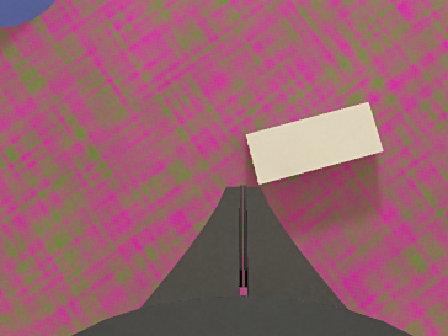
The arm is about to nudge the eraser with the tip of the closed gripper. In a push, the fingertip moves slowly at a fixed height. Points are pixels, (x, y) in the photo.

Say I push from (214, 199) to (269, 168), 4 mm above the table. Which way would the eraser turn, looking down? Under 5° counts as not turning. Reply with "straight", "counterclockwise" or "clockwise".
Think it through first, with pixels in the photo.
In the photo, it goes mostly right.
The center of mass is at (312, 143).
The push's line passes through the center of mass.
Pushing right, through the center of mass, slides it with almost no turn.
Answer: straight
